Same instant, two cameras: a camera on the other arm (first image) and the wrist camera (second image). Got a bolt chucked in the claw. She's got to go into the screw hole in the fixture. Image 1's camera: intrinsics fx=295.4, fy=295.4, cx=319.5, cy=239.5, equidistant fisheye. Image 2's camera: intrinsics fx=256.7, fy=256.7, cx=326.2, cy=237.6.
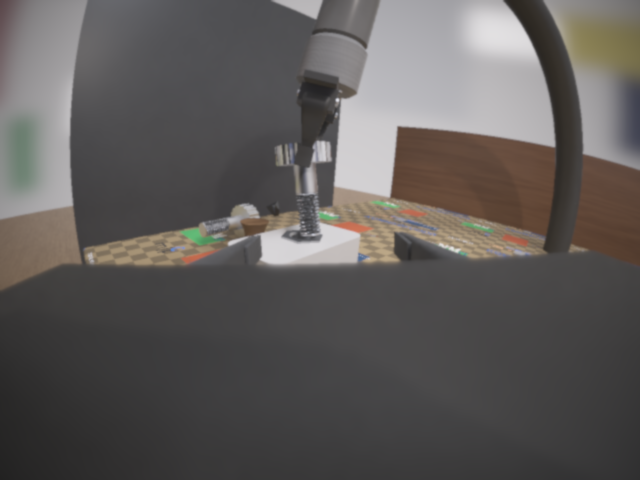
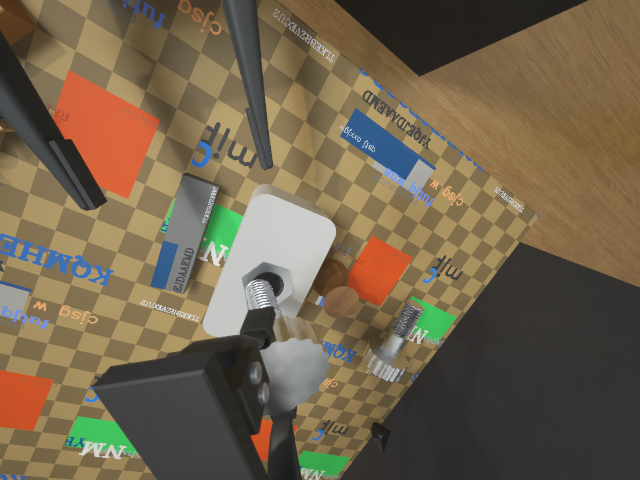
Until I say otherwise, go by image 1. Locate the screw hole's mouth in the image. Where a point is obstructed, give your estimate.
(302, 235)
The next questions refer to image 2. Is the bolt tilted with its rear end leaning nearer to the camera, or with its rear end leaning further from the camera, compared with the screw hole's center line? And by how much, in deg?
2° further
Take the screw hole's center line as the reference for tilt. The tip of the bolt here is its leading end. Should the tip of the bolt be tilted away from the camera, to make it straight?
Yes
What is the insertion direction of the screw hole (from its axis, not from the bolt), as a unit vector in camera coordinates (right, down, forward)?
[-0.22, -0.33, 0.92]
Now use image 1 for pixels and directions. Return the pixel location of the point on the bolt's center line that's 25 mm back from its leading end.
(308, 206)
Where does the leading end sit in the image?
(310, 234)
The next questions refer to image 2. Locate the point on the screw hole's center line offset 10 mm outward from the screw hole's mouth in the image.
(267, 293)
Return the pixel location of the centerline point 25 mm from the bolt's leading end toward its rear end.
(263, 310)
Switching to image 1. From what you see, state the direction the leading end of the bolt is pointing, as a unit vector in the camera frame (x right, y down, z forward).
[0.08, 0.97, 0.22]
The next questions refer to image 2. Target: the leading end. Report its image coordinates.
(258, 290)
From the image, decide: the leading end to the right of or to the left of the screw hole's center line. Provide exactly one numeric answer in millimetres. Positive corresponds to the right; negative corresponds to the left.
-6.9
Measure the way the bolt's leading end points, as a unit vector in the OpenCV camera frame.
[-0.38, -0.36, 0.85]
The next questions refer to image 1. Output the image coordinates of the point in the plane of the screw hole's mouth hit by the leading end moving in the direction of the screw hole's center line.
(310, 235)
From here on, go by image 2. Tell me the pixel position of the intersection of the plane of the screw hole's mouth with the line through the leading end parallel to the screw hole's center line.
(258, 289)
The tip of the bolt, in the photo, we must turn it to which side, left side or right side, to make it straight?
right
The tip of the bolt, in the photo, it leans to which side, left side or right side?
left
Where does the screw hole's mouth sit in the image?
(267, 286)
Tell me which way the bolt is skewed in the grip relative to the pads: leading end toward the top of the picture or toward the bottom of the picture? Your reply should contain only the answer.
up
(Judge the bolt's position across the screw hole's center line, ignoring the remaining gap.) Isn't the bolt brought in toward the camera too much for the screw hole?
No
